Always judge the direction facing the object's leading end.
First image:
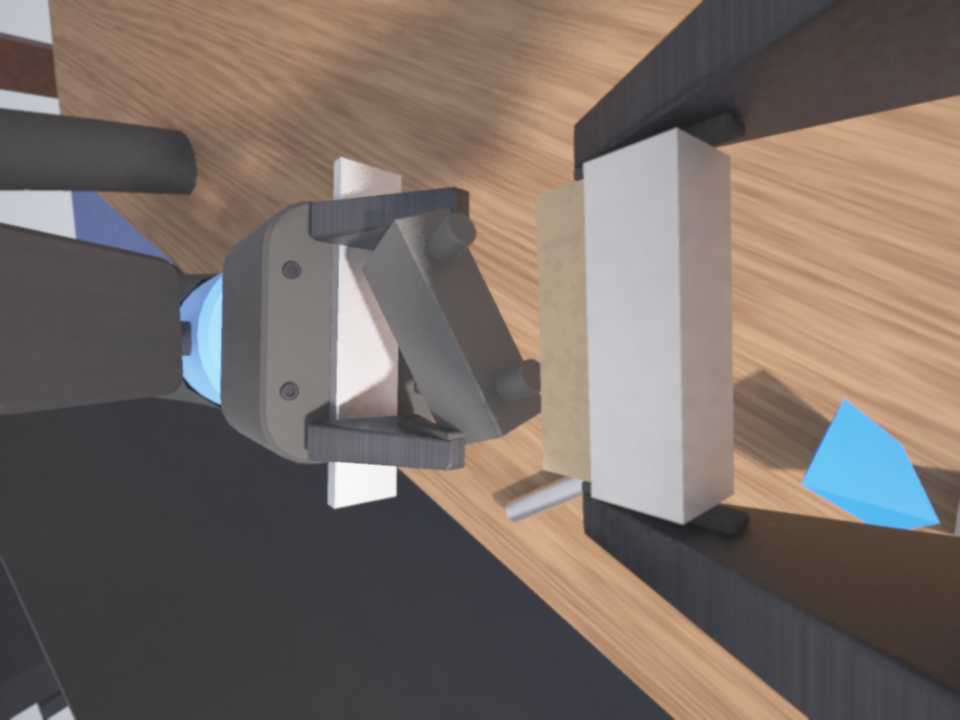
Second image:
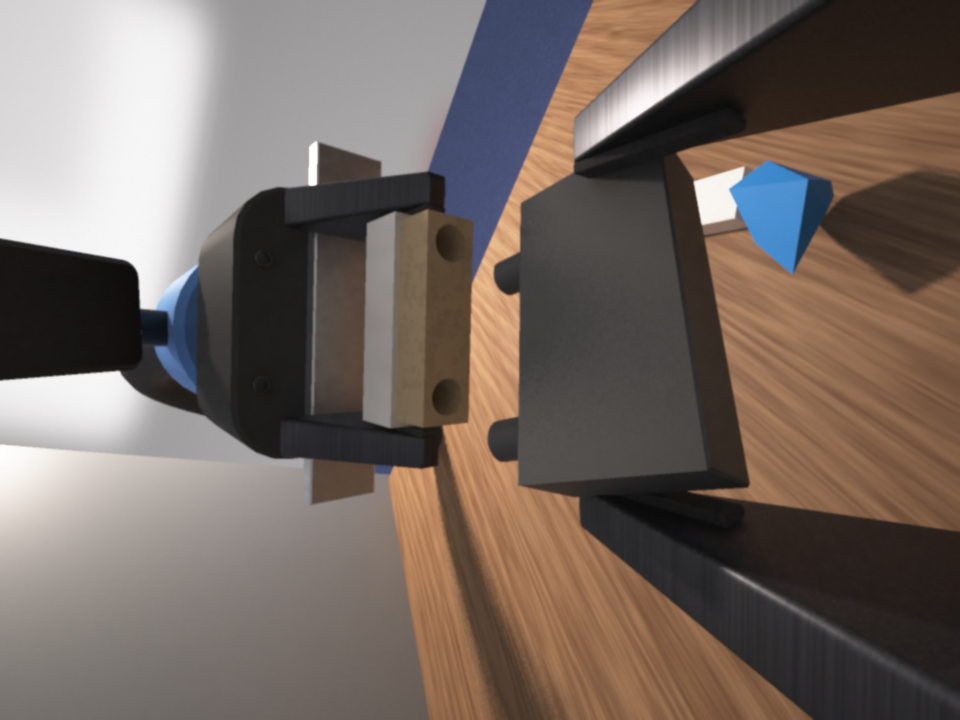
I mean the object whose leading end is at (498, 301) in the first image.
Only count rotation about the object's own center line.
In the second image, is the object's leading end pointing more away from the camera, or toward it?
away

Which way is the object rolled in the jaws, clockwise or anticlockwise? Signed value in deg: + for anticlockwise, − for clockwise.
23
